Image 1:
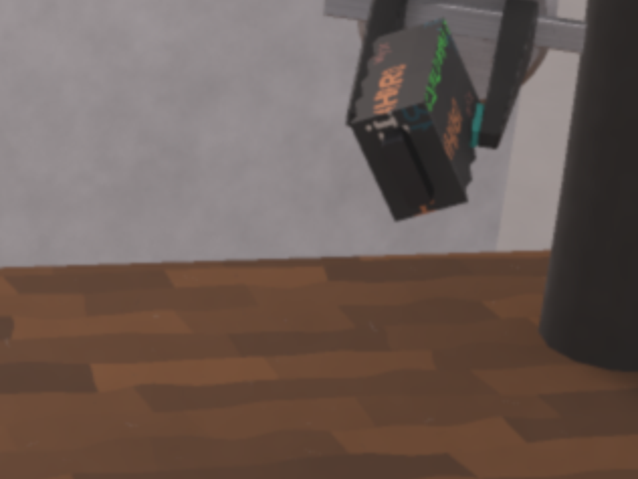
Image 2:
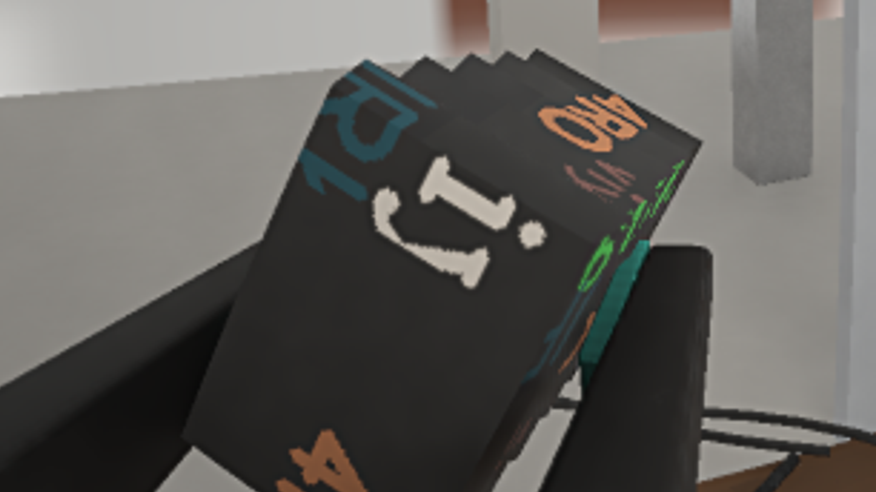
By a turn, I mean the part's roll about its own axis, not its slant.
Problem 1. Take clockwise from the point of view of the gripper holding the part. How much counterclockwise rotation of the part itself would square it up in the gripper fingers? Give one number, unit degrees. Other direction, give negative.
+28

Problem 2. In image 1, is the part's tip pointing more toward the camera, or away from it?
Toward
